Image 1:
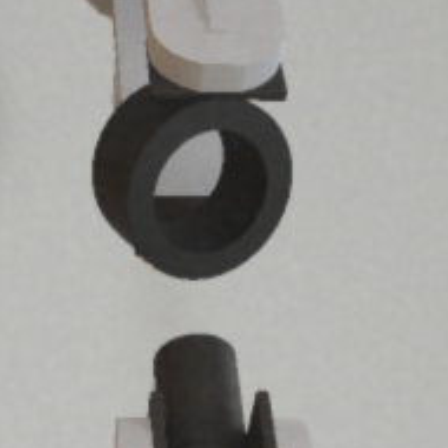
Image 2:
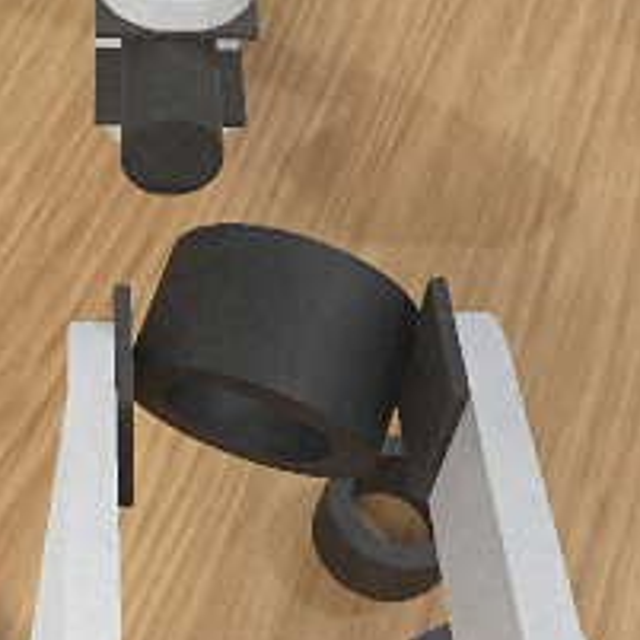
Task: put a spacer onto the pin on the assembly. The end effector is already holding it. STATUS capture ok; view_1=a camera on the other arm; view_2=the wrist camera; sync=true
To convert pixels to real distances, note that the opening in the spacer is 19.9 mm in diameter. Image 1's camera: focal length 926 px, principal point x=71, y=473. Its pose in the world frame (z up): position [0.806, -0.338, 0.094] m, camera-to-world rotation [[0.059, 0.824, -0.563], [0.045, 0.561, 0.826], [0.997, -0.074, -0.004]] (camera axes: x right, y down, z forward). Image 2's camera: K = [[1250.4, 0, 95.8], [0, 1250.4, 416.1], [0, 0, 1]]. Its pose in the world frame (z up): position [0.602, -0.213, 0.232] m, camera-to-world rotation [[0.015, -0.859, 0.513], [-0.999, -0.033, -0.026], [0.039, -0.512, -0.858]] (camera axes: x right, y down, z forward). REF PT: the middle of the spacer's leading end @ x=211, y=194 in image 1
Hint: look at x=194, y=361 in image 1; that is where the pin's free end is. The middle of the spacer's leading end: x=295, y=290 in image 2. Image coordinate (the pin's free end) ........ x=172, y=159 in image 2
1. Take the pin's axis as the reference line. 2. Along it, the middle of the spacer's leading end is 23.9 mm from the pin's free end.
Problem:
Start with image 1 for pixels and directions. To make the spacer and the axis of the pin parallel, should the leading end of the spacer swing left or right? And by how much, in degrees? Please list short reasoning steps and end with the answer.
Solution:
Leading end at x=211, y=194
10 mm back along its center line: x=186, y=176
If it were straight, that would be at x=206, y=154
The difference has a component of 22.3 px left
At about 6.05 px/mm, that's 22.3 / 6.05 = 3.7 mm
Its back end leans asin(3.7 / 10) = 22° that way, so its leading end points right
Answer: 22° left

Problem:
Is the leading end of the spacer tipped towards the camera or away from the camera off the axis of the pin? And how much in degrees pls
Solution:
18° towards

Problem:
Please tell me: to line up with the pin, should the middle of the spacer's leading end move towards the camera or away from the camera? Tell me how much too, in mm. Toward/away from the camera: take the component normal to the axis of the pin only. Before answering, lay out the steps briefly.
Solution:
Image 1: leading end at x=211, y=194, pin at x=194, y=361
Image 2: leading end at x=295, y=290, pin at x=172, y=159
Let g be the gap along the axis, d the offset away from image 1's camera, and s the offset to the right in image 1
s ≈ 5.4 mm
In image 1 it looks 26.3 mm out along the axis: 0.76 g - 0.65 d + 0.02 s = 26.3
In image 2 it looks 13.4 mm across the axis (right is positive): -0.97 d + 0.26 s = 13.4
Solving: g = 23.9 mm, d = -12.4 mm
Answer: 12.4 mm away

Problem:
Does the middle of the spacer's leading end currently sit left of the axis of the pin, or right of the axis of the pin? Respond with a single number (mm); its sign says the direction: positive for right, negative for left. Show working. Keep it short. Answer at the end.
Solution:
Leading end at x=211, y=194, pin at x=194, y=361
Gap along the axis ≈ 23.9 mm
Pushed straight on, it lands at x=224, y=301
Its miss has a component of 36.3 px right
Scale that way ≈ 6.66 px/mm
Offset = 36.3 / 6.66 = 5.5 mm
Answer: 5.5
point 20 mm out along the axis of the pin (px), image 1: x=186, y=272
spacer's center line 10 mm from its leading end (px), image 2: x=266, y=368
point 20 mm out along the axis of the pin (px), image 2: x=175, y=280
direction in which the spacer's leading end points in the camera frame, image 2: [0.36, -0.90, 0.24]
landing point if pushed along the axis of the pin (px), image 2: x=280, y=142

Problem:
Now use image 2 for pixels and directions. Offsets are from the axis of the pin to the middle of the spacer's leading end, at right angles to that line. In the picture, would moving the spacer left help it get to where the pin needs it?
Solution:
Yes

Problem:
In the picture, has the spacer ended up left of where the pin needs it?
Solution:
No
